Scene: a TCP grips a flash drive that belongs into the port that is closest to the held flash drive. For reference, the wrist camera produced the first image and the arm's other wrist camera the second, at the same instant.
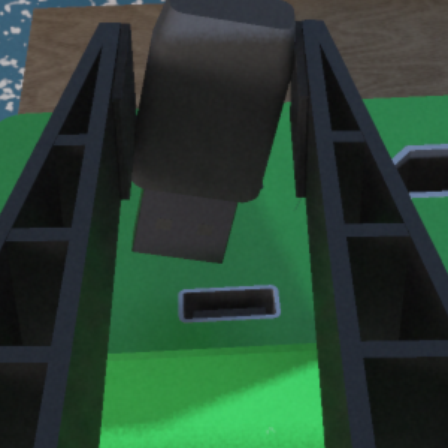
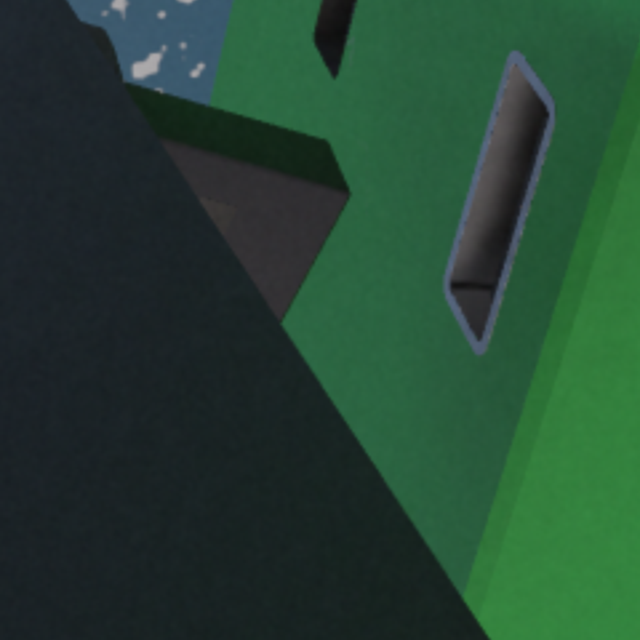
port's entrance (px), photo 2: [497, 203]
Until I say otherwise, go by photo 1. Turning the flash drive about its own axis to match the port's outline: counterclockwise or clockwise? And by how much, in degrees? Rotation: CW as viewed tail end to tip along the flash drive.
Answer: counterclockwise, 3°
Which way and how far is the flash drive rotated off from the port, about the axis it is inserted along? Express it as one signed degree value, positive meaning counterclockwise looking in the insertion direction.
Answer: -3°
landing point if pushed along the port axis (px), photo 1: [179, 286]
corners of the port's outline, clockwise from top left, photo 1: [182, 292], [273, 288], [276, 314], [183, 319]
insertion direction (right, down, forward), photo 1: [0.01, 0.82, 0.58]
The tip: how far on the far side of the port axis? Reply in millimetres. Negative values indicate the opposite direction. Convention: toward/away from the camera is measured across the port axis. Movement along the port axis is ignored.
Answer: 3
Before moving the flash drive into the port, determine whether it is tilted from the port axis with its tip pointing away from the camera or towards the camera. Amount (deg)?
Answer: 0°
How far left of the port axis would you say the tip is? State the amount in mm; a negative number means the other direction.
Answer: 7
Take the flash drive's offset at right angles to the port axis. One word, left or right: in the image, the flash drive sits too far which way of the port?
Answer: left
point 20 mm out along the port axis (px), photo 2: [63, 162]
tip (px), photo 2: [289, 265]
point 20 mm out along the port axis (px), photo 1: [227, 189]
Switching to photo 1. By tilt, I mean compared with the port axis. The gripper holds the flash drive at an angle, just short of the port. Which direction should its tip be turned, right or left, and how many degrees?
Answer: Right, 12 degrees
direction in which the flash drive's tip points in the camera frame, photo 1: [-0.20, 0.81, 0.56]
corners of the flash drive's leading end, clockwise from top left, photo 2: [331, 138], [355, 193], [247, 390], [228, 330]
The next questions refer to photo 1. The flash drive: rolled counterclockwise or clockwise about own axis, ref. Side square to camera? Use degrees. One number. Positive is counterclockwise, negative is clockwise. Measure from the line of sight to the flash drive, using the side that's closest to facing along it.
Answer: 7
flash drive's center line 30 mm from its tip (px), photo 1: [220, 61]
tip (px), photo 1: [177, 247]
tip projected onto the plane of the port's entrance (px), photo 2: [438, 278]
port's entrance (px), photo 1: [229, 303]
